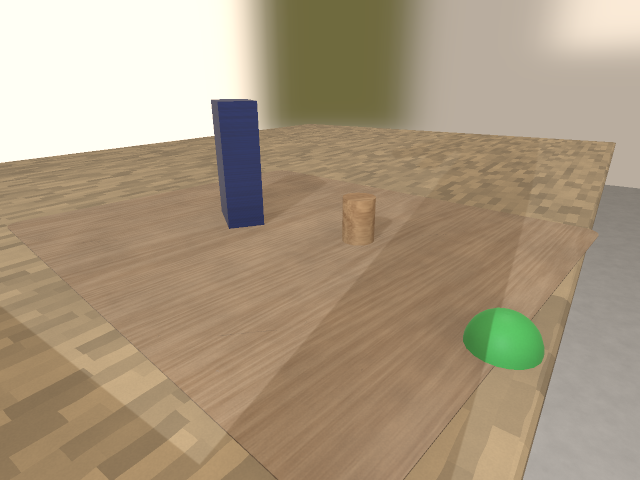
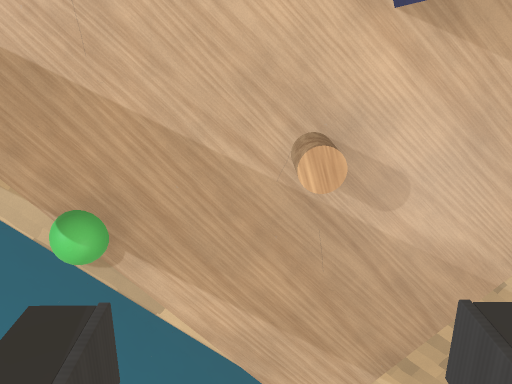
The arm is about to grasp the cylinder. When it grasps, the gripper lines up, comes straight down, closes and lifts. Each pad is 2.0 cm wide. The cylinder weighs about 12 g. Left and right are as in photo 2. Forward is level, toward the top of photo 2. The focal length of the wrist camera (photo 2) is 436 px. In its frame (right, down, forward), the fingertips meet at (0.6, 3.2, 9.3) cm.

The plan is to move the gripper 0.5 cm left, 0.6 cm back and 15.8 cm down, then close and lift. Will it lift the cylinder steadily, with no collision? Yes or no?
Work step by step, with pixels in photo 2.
Open fingertips: (189, 167) and (316, 167)
Their height above the table: 2.2 cm
Way in: a finger hits the cylinder at (335, 189).
Answer: No

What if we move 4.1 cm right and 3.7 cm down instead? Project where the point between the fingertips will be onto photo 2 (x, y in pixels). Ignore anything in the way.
(415, 257)

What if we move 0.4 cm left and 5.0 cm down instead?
(260, 240)

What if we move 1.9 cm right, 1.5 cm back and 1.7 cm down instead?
(349, 345)

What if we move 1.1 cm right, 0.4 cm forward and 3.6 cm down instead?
(313, 249)

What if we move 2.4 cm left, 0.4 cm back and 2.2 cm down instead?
(184, 299)

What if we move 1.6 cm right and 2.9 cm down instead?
(335, 271)

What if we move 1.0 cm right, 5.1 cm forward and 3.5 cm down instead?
(317, 79)
